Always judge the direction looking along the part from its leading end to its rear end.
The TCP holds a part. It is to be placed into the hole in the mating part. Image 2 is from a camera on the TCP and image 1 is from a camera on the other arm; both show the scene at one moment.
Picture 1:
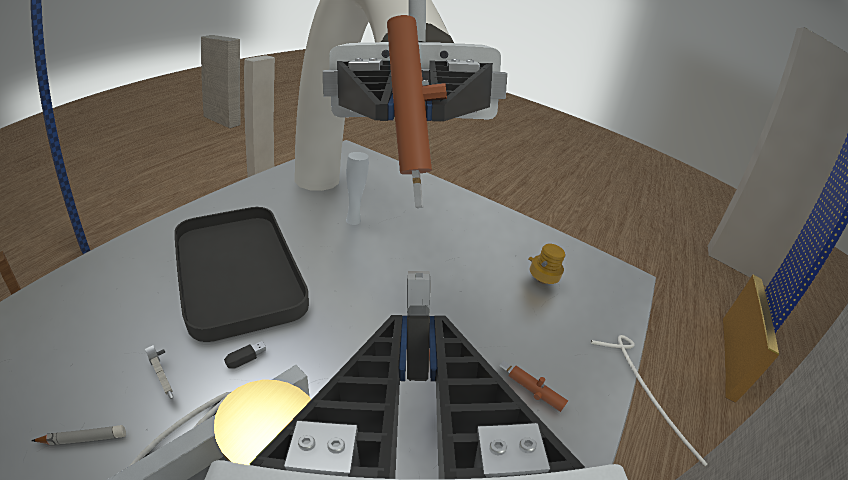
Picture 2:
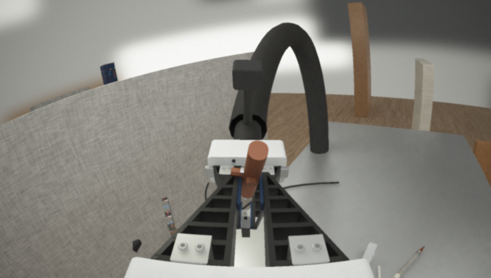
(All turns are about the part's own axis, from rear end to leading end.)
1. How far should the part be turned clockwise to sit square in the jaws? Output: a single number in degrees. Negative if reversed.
5
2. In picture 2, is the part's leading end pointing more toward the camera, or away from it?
Away
